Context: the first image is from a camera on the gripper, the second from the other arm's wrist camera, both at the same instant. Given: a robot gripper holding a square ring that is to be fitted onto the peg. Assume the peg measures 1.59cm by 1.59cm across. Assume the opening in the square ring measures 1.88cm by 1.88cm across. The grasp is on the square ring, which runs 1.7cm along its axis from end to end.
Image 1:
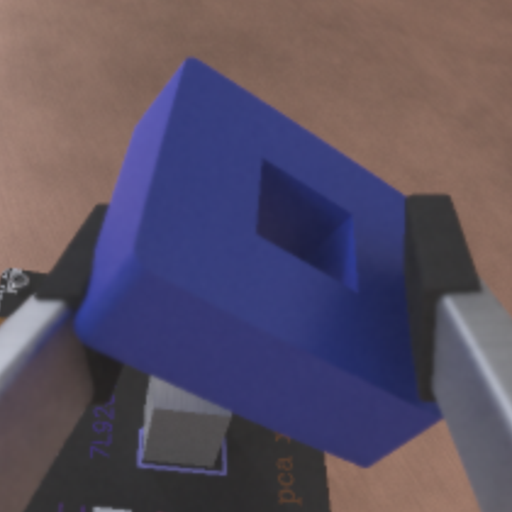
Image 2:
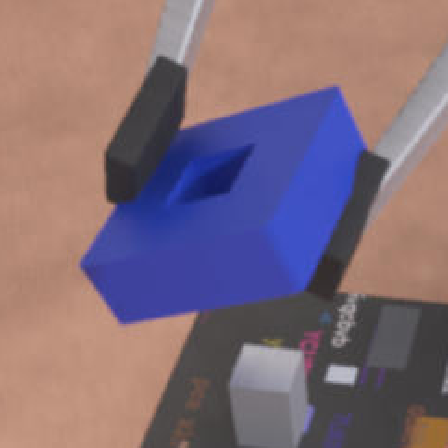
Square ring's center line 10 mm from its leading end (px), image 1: (280, 250)
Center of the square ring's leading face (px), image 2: (244, 237)
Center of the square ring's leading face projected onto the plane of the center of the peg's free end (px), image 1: (207, 402)
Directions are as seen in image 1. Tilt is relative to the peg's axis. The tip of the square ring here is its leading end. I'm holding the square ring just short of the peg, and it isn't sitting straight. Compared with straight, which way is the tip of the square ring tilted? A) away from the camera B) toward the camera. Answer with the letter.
B
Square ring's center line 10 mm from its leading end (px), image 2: (224, 202)
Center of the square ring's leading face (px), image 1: (244, 286)
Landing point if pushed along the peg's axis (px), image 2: (260, 353)
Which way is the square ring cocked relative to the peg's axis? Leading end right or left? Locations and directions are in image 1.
Left
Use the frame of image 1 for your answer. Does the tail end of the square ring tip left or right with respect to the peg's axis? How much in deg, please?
21° right
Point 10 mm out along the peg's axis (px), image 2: (261, 338)
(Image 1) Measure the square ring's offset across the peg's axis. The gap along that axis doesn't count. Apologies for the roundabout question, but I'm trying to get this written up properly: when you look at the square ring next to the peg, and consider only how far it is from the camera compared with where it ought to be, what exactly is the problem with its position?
It's too close to the camera
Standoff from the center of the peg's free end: 35.7 mm
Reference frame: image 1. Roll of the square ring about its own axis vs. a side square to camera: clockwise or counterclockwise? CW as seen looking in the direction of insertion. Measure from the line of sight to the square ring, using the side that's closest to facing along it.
Counterclockwise
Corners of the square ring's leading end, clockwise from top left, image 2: (195, 192), (372, 148), (304, 293), (116, 327)
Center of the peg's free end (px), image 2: (265, 368)
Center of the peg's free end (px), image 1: (193, 379)
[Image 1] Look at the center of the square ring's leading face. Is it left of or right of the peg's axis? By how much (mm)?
4.0 mm right
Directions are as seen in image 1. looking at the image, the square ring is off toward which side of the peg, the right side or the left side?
the right side
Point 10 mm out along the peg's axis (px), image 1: (201, 350)
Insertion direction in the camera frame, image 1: [-0.31, 0.68, 0.67]
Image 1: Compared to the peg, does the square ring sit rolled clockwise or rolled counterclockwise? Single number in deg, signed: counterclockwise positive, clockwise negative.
-5
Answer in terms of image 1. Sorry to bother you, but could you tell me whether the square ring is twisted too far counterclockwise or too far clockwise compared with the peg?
Clockwise
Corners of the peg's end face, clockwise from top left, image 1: (157, 344), (230, 353), (231, 416), (153, 407)
